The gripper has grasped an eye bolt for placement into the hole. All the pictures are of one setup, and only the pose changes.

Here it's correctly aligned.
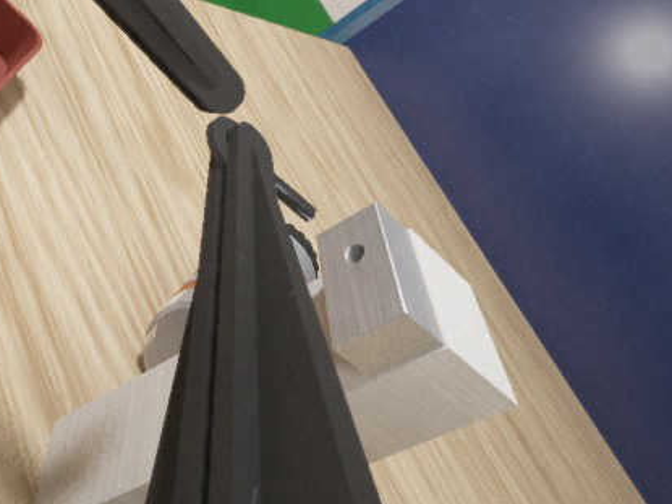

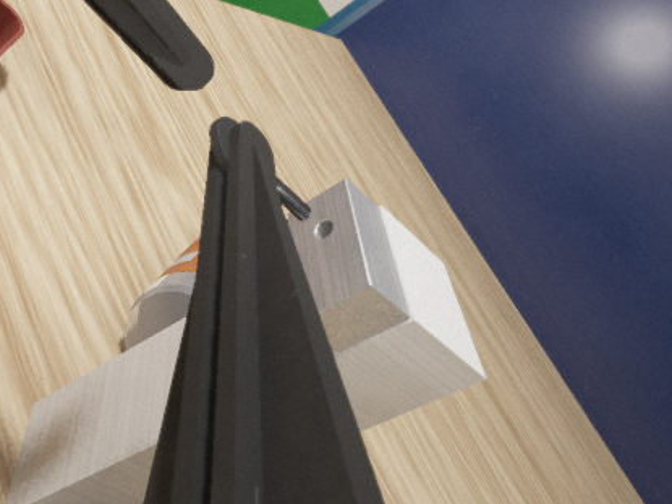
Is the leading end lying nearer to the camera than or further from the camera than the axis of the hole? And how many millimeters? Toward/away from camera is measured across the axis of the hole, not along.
Nearer, 2 mm

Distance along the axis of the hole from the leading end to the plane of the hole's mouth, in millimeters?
9 mm

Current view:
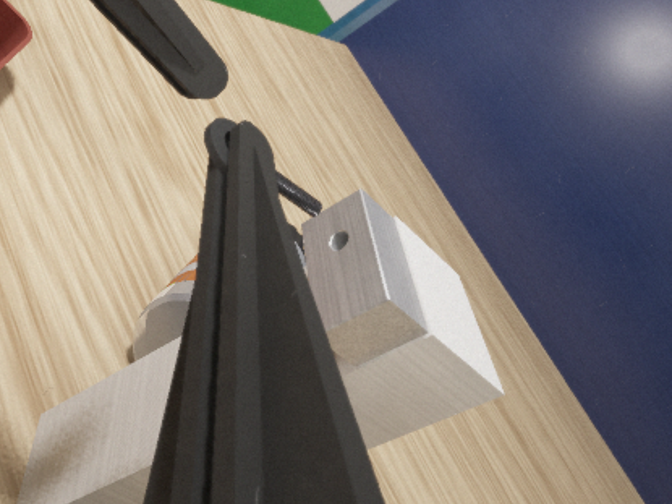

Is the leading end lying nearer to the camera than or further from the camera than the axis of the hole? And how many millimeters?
Nearer, 1 mm

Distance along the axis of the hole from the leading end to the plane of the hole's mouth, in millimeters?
12 mm

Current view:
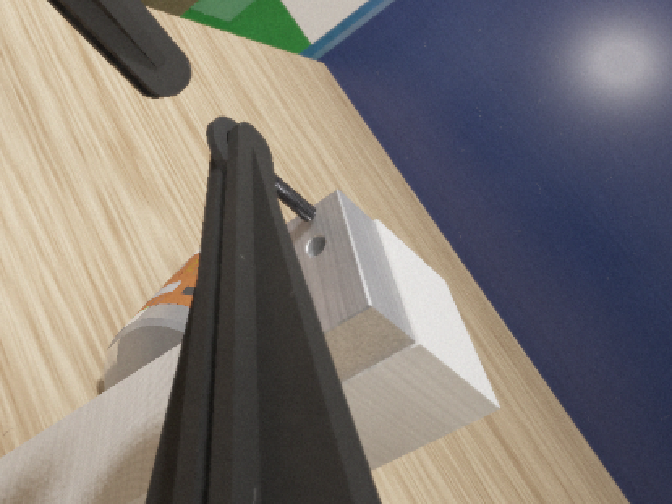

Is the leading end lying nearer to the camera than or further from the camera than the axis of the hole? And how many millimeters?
Further, 7 mm

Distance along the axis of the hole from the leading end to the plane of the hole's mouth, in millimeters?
1 mm

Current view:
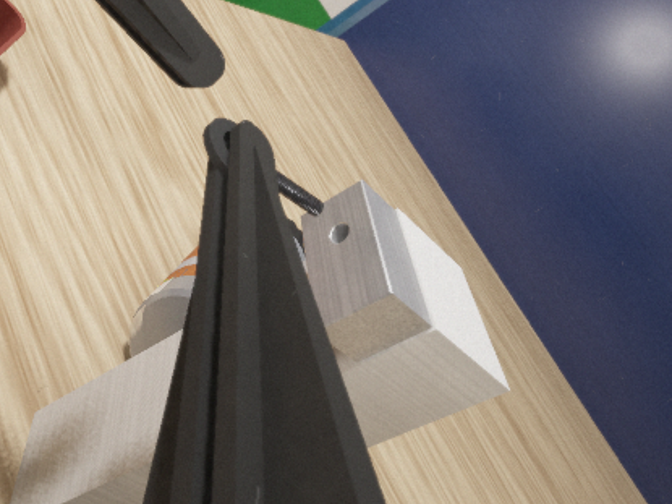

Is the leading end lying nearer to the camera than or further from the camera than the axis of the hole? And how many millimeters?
Further, 2 mm

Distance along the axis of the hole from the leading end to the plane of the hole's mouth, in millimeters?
8 mm

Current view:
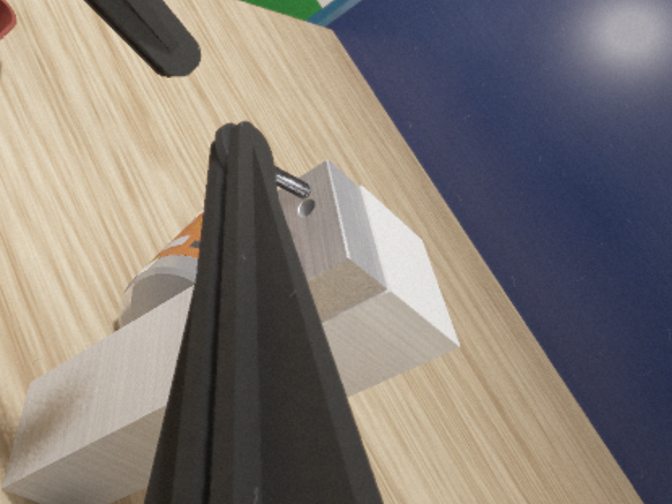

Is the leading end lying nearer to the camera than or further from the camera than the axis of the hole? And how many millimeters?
Nearer, 4 mm

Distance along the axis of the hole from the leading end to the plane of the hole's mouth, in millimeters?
6 mm

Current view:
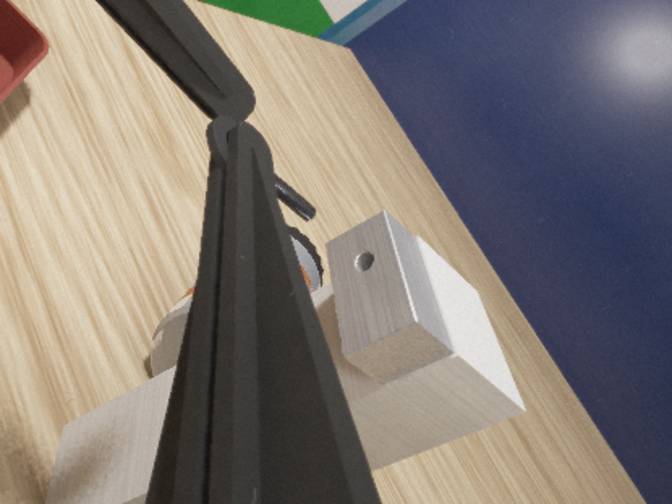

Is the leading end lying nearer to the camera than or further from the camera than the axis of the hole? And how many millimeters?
0 mm

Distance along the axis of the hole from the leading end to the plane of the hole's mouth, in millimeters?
22 mm

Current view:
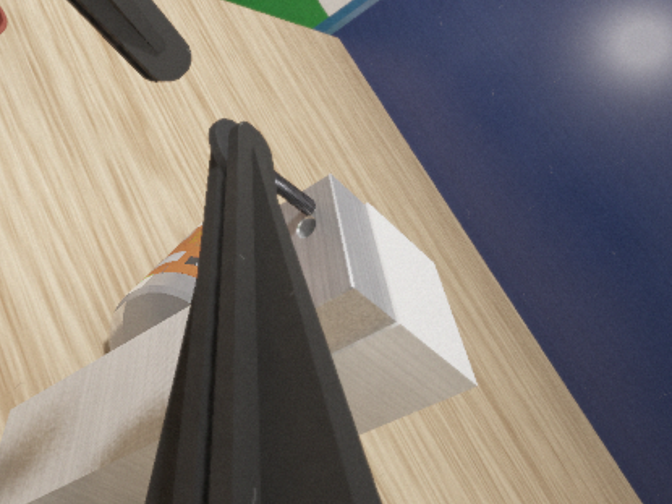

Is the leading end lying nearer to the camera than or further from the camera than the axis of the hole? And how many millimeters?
Further, 3 mm

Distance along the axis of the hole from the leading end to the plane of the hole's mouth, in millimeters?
0 mm
